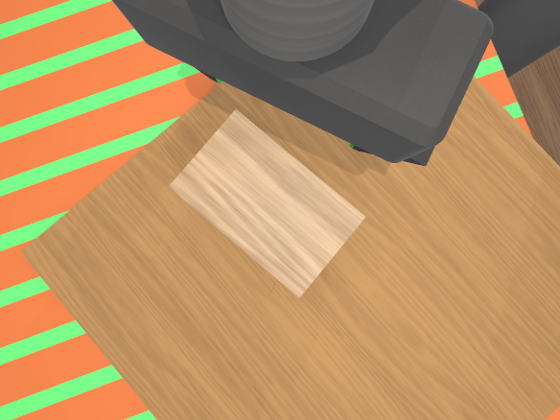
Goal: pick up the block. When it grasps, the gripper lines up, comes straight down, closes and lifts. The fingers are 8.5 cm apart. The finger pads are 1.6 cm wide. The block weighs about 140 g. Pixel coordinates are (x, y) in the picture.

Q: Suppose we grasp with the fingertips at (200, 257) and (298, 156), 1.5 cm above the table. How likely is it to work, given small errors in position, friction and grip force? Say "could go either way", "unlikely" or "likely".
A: likely
